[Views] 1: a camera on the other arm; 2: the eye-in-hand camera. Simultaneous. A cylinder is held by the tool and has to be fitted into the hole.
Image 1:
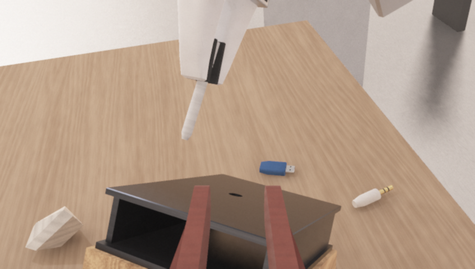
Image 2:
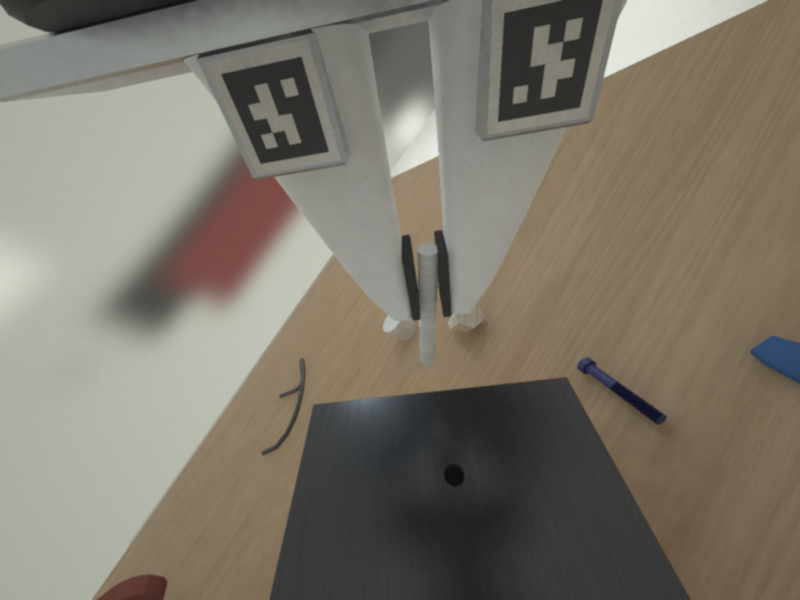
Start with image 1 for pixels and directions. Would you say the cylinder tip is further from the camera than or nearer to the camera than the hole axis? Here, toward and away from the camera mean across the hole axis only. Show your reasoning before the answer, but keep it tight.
Image 1: leading end at [184, 139], hole at [235, 194]
Image 2: leading end at [427, 363], hole at [454, 474]
Let g be the gap along the axis, d the offset away from image 1's camera, and s the offset to the right in image 1
s ≈ -31.2 mm
In image 1 it looks 22.8 mm out along the axis: 0.98 g + 0.18 d + 0.01 s = 22.8
In image 2 it looks -6.5 mm across the axis (right is positive): 0.87 d + 0.5 s = -6.5
Solving: g = 21.7 mm, d = 10.5 mm
So: Further

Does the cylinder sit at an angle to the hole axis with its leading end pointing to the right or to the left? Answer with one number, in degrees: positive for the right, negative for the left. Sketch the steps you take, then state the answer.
Leading end at [184, 139]
30 mm back along its center line: [201, 84]
If it were straight, that would be at [195, 82]
The difference has a component of 5.9 px to the right
At about 1.93 px/mm, that's 5.9 / 1.93 = 3.1 mm
Its back end leans asin(3.1 / 30) = 6° that way, so its leading end points to the left
So: -6

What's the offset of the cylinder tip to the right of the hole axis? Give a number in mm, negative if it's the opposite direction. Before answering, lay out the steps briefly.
Leading end at [184, 139], hole at [235, 194]
Gap along the axis ≈ 21.6 mm
Pushed straight in, it lands at [176, 179]
Its miss has a component of 60.5 px to the left
Scale that way ≈ 1.94 px/mm
Offset = 60.5 / 1.94 = 31.2 mm
So: -31.2

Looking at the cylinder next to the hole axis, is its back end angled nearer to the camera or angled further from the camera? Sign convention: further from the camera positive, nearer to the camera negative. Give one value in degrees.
3
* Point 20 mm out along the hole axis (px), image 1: [243, 156]
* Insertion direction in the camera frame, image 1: [-0.20, 0.98, 0.06]
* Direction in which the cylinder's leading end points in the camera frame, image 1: [-0.29, 0.96, 0.00]
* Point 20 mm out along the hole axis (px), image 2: [452, 451]
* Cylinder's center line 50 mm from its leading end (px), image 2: [427, 260]
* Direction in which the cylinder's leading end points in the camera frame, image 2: [0.06, 0.72, 0.70]
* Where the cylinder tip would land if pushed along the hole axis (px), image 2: [431, 393]
